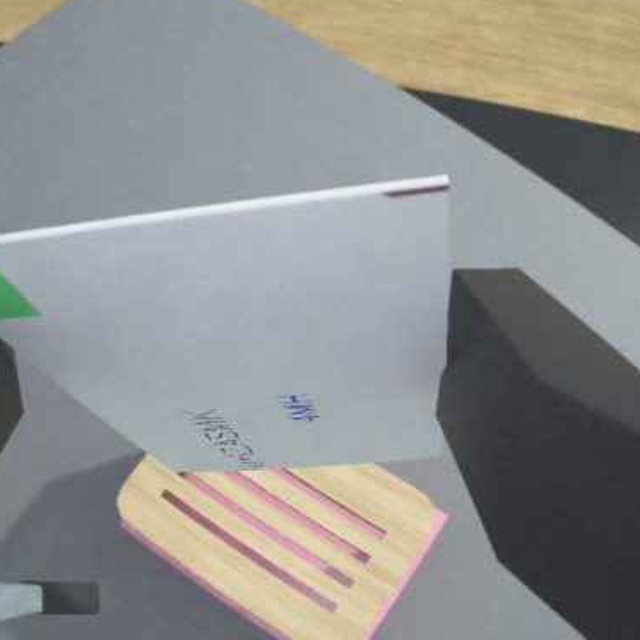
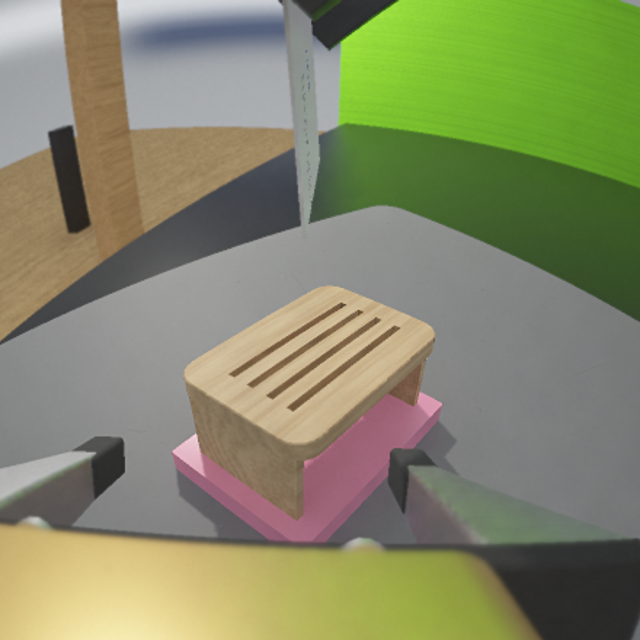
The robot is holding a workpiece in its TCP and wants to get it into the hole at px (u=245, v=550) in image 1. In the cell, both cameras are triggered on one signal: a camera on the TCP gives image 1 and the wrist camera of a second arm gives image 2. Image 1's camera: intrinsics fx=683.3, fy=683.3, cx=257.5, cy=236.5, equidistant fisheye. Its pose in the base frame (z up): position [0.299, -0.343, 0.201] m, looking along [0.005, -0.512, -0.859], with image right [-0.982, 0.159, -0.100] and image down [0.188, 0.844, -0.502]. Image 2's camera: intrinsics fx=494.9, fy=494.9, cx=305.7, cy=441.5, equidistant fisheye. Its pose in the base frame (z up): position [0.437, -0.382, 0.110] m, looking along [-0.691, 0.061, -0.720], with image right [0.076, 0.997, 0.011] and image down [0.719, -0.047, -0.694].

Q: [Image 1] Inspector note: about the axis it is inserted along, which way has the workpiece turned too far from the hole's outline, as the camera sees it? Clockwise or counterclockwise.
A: counterclockwise
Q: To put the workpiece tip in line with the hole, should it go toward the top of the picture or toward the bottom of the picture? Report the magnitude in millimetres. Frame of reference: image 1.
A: Down, 13.6 mm
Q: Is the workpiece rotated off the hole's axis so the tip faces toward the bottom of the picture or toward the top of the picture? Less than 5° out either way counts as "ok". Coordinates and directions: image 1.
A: ok
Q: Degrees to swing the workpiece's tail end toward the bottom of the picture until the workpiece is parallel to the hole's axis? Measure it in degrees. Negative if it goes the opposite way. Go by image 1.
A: 4
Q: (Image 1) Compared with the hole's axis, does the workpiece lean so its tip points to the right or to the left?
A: Right
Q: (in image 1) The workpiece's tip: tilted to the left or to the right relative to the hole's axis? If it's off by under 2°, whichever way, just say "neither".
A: Right
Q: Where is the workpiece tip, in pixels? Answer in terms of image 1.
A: (304, 465)
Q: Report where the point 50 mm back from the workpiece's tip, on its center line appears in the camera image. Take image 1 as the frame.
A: (240, 372)
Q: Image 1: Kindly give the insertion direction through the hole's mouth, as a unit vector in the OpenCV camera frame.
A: [0.10, 0.50, 0.86]
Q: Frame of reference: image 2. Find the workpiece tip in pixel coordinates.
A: (312, 193)
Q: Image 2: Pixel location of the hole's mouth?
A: (350, 362)
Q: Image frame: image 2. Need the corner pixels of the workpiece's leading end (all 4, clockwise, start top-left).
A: (316, 161), (319, 161), (306, 236), (302, 236)
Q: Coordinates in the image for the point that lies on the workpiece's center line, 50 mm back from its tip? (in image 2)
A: (300, 20)
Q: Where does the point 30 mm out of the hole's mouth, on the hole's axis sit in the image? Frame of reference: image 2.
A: (357, 274)
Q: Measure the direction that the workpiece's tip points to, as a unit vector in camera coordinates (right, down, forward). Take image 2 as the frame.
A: [0.06, 0.60, 0.80]
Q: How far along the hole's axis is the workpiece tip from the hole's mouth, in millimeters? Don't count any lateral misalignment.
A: 47.2 mm
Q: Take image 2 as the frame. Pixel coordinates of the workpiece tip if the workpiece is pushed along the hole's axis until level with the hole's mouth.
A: (309, 329)
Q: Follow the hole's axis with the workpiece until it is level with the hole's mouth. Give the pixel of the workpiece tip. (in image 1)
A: (310, 499)
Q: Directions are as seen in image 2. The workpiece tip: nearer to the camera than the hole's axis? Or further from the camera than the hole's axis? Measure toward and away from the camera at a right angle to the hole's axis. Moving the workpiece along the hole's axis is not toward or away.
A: Further
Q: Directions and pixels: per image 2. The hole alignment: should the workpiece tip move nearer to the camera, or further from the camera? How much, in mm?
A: Nearer, 17.3 mm
